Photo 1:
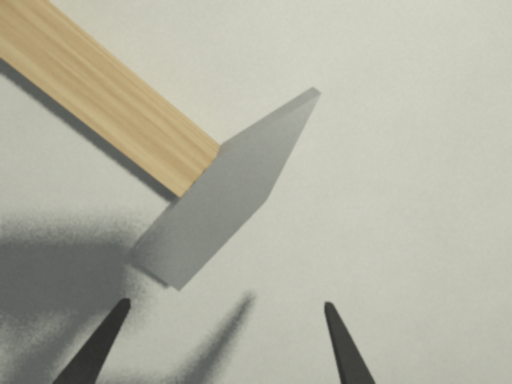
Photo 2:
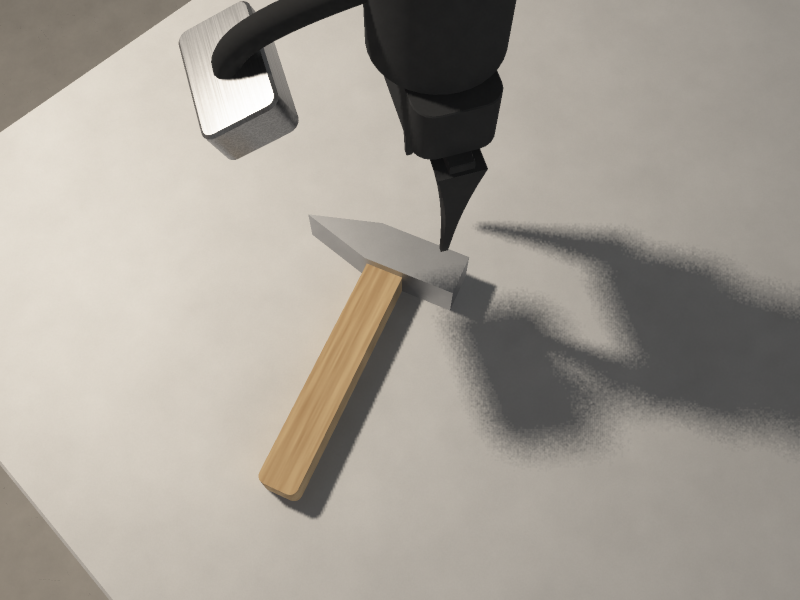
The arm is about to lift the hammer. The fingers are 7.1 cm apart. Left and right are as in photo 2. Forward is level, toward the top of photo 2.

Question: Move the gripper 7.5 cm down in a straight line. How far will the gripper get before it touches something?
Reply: About 4.2 cm
